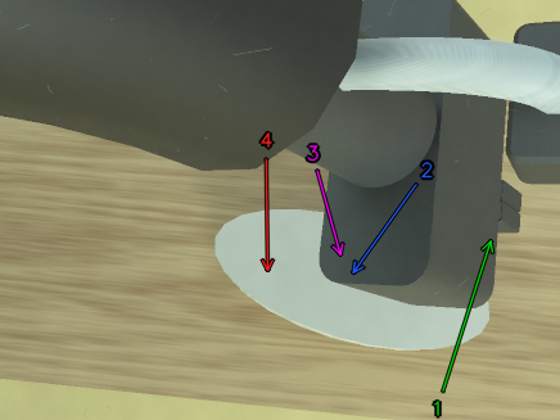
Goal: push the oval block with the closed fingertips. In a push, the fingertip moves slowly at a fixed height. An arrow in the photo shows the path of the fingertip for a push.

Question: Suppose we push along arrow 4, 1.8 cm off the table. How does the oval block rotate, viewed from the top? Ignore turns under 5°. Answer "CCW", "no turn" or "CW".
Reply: CCW
